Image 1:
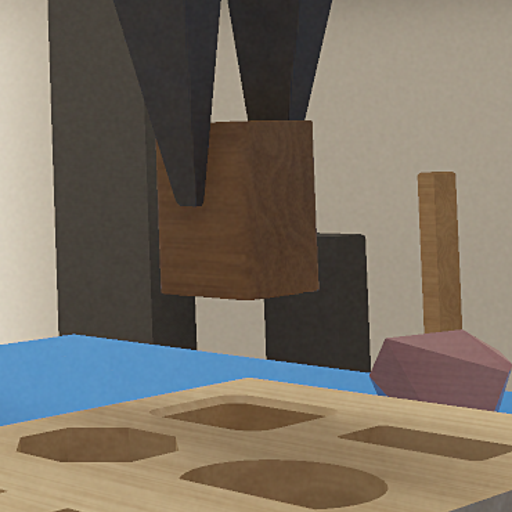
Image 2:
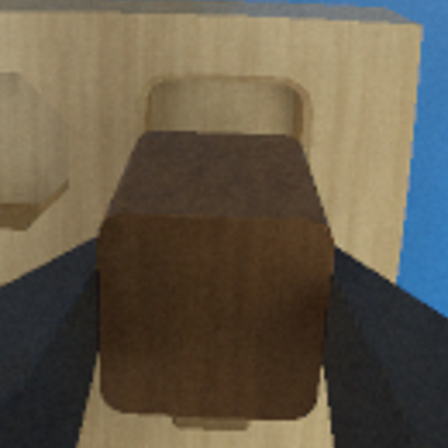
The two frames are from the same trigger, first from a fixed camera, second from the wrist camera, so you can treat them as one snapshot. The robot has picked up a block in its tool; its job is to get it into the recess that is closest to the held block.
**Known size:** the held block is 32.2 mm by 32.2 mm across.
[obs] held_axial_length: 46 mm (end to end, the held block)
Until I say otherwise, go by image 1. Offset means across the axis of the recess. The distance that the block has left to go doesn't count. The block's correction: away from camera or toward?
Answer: Away from the camera.

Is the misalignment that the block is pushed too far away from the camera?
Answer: No
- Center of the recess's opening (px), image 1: [242, 411]
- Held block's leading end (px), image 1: [239, 291]
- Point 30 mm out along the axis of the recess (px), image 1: [238, 301]
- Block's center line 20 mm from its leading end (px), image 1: [236, 218]
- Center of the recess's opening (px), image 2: [222, 161]
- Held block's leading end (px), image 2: [216, 213]
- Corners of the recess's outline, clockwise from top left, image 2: [145, 80], [306, 86], [296, 237], [143, 231]
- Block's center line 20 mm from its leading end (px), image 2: [215, 252]
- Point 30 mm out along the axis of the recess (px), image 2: [221, 203]
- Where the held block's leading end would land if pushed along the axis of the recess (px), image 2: [218, 165]
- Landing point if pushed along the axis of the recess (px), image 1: [243, 412]
